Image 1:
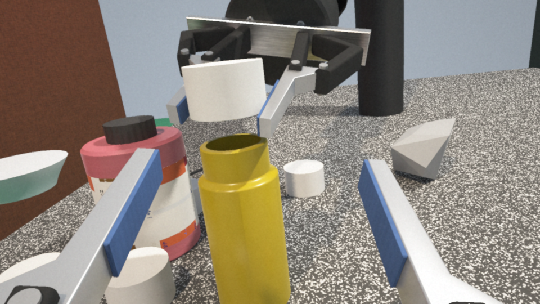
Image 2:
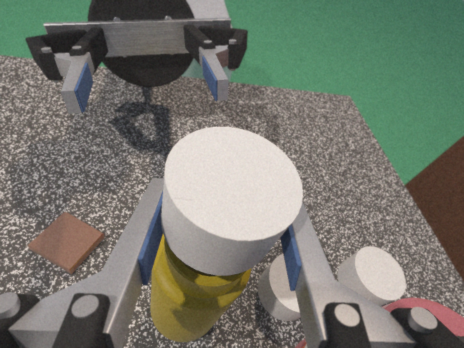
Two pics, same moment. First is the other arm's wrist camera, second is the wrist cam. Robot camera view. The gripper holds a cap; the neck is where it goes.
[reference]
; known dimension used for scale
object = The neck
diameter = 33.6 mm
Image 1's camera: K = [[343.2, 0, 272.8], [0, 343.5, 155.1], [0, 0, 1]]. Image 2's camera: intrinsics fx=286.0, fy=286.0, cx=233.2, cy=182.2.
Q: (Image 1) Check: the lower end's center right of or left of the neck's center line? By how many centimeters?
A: 0.00 cm
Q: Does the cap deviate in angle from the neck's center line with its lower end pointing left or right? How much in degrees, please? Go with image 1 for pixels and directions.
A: 0°
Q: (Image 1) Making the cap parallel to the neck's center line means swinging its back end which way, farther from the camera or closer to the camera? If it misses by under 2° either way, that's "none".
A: none
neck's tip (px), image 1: (233, 142)
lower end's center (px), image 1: (229, 112)
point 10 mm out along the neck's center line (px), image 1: (230, 122)
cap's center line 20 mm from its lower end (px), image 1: (223, 70)
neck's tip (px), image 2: (211, 239)
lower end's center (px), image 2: (219, 219)
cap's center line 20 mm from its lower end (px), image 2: (233, 183)
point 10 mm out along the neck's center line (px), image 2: (216, 226)
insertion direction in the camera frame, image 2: [-0.24, 0.59, 0.77]
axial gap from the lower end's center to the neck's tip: 1.46 cm
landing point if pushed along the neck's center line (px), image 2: (211, 239)
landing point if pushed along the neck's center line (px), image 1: (233, 142)
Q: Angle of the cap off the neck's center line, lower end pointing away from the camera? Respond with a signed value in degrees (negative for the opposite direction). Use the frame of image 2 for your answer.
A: 0
